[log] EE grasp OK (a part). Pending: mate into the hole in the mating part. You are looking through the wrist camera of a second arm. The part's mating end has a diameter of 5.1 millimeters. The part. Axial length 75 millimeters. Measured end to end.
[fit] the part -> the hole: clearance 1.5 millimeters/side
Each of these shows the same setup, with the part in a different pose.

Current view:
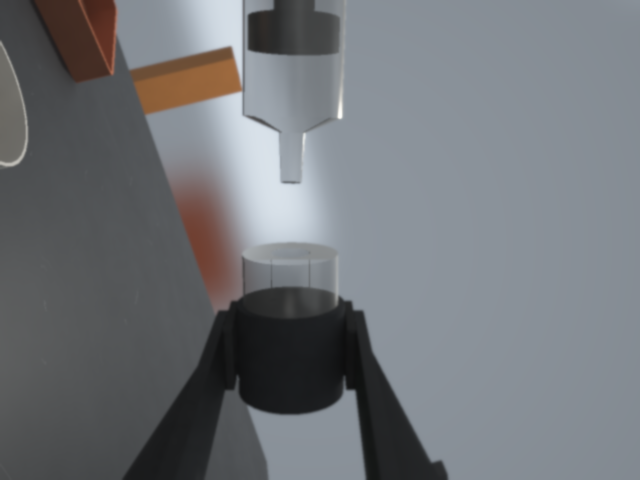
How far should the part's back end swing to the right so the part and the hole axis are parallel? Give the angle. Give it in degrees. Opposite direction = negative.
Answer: -1
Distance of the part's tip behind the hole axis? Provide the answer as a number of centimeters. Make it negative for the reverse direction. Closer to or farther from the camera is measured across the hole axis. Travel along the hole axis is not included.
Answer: -0.20
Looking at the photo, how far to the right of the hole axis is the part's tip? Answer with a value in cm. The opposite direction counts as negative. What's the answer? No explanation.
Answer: +0.03
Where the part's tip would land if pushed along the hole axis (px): (291, 255)

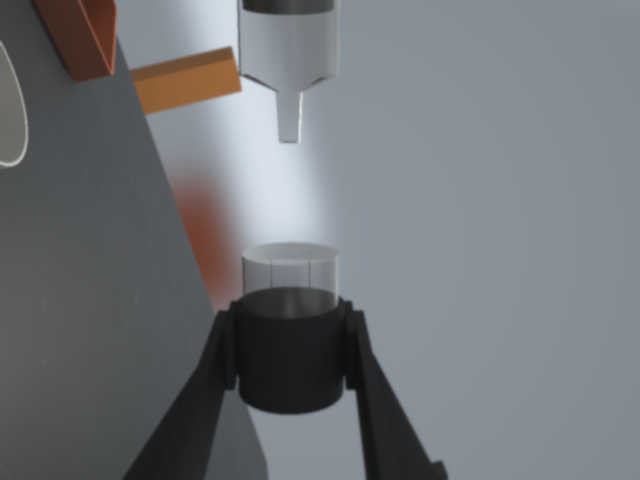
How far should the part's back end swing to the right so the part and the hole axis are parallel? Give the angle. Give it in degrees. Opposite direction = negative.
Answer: 0
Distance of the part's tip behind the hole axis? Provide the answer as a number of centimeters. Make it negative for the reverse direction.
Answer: 0.00
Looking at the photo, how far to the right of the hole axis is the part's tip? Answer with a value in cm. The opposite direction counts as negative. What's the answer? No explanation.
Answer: 0.00
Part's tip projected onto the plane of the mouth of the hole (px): (290, 252)

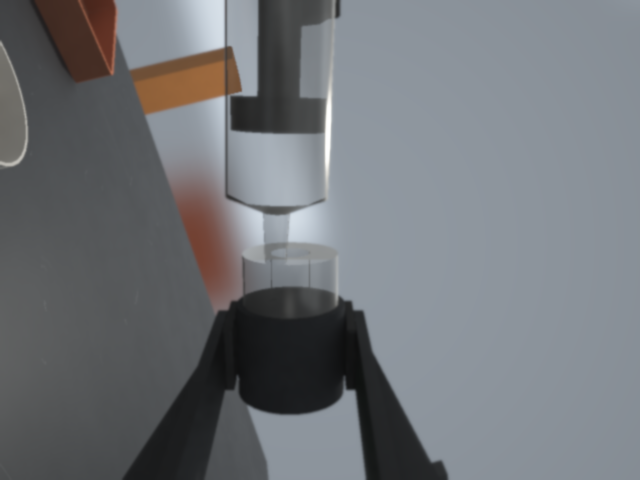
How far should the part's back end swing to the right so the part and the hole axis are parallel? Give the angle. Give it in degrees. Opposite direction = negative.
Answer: -2
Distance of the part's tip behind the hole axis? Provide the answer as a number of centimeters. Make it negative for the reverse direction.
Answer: -0.82
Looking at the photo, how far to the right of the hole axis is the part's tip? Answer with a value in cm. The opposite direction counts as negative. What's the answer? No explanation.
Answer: -0.29
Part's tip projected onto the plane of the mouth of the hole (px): (275, 263)

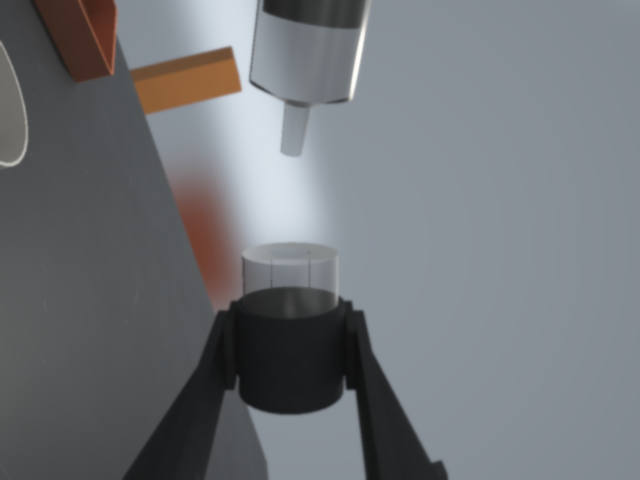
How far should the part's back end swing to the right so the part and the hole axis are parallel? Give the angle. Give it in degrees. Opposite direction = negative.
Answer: -9
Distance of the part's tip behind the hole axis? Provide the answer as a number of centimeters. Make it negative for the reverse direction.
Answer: -0.40
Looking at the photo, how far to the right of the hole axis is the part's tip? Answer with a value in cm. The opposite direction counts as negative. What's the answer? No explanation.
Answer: +0.03
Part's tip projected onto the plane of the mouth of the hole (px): (291, 257)

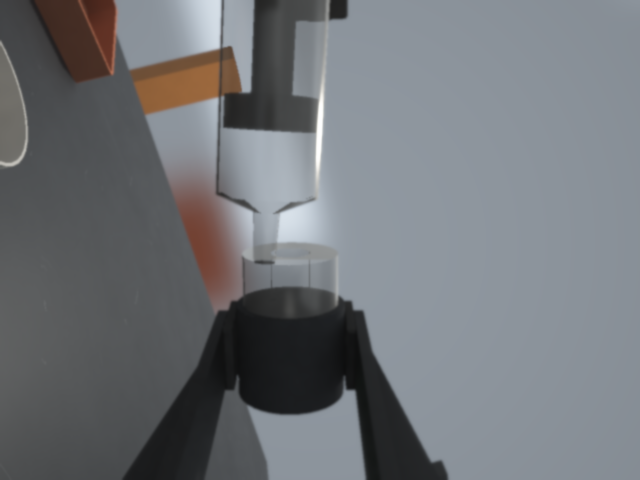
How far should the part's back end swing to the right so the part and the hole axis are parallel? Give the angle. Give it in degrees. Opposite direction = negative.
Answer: -3
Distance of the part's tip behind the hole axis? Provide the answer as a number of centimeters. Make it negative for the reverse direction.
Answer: -0.86
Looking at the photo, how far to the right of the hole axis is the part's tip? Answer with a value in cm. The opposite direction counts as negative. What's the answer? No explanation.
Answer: -0.51
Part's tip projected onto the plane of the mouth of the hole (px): (264, 263)

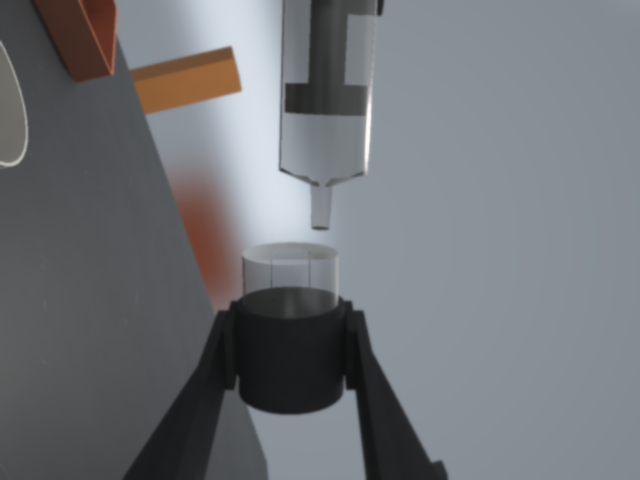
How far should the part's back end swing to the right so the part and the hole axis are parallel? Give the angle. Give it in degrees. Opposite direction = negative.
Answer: -2
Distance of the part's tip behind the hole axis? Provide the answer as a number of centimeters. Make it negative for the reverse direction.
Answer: +1.04
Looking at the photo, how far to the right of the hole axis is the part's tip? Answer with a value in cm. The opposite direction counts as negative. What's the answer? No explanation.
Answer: +0.64
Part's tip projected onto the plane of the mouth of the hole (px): (320, 241)

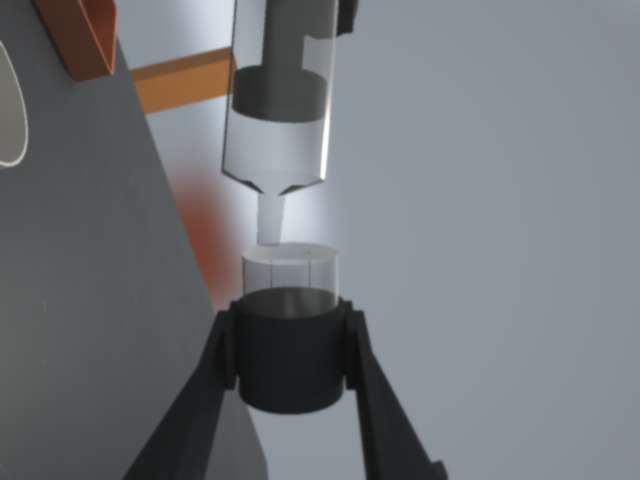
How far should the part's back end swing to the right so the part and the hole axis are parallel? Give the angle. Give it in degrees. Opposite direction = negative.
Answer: -5
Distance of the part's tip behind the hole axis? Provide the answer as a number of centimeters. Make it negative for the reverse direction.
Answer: -1.22
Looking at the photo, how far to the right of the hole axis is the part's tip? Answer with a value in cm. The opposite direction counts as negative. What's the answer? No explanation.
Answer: -0.43
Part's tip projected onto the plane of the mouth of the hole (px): (268, 268)
